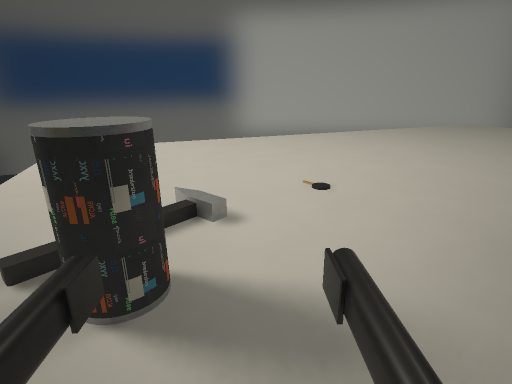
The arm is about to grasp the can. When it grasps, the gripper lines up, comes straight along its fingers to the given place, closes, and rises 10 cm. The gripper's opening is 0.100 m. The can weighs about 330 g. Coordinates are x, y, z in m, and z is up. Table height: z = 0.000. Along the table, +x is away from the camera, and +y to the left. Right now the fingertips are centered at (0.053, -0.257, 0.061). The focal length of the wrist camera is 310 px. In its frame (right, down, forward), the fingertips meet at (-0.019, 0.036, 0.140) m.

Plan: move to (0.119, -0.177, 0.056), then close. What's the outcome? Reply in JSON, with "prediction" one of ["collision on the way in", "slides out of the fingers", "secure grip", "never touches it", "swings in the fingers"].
{"prediction": "secure grip"}

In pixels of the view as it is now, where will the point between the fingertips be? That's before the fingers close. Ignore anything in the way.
(106, 223)
